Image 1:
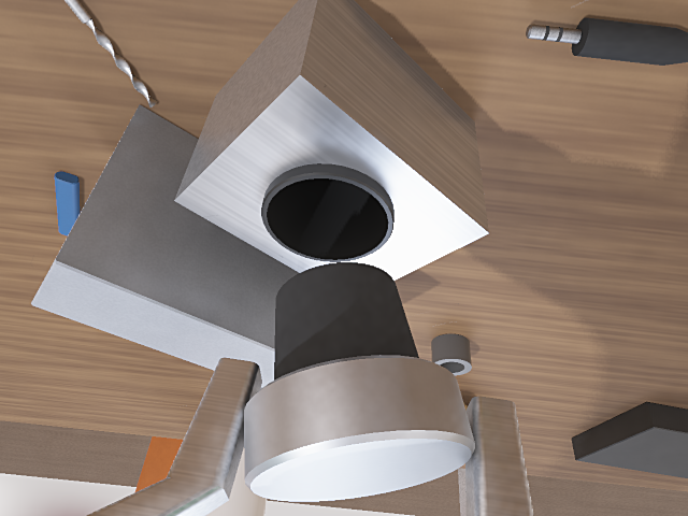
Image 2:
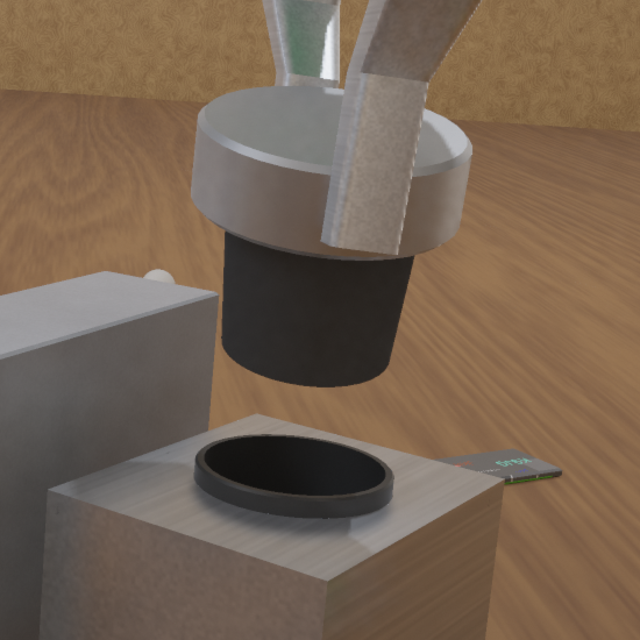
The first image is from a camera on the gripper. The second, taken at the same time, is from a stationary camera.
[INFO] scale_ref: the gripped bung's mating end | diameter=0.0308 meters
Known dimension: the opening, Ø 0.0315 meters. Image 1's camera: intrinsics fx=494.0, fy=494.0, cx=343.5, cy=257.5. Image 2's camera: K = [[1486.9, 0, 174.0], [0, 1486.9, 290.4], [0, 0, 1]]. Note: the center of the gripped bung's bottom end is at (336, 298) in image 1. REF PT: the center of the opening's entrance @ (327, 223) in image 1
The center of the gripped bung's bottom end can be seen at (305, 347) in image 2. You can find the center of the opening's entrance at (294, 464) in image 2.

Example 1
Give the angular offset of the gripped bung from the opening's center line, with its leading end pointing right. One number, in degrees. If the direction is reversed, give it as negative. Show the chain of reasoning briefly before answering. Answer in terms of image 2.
Leading end at (305, 347)
30 mm back along its center line: (328, 178)
If it were straight, that would be at (321, 169)
The difference has a component of 6.9 px right
At about 6.24 px/mm, that's 6.9 / 6.24 = 1.1 mm
Its rear end leans asin(1.1 / 30) = 2° that way, so its leading end points left
=> -2

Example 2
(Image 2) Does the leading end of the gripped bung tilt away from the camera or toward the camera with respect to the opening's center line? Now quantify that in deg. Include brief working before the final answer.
If it were straight, the gripped bung would be seen about 76° from end-on
It's seen about 64° from end-on
Its rear end leans 76 - 64 = 12° toward the camera, so its leading end points away from the camera
=> Away, 12°

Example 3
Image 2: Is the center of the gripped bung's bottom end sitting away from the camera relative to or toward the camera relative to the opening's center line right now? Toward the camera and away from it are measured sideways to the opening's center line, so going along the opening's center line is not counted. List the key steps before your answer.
Image 2: leading end at (305, 347), opening at (294, 464)
Image 1: leading end at (336, 298), opening at (327, 223)
Let g be the gap along the axis, d the offset away from image 2's camera, and s the offset to the right in image 2
s ≈ 0.0 mm
In image 2 it looks 19.5 mm out along the axis: 0.95 g + 0.31 d = 19.5
In image 1 it looks 4.4 mm across the axis (right is positive): -0.99 d + 0.13 s = 4.4
Solving: g = 22.0 mm, d = -4.4 mm
=> Toward
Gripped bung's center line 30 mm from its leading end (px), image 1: (355, 426)
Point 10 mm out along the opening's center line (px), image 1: (323, 253)
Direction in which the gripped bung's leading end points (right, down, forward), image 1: [-0.13, -0.80, 0.59]
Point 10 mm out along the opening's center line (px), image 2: (299, 408)
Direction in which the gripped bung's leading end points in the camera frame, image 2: [-0.08, 0.91, 0.41]
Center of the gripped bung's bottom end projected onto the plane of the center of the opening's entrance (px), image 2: (293, 472)
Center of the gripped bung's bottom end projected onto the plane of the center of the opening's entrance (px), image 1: (344, 226)
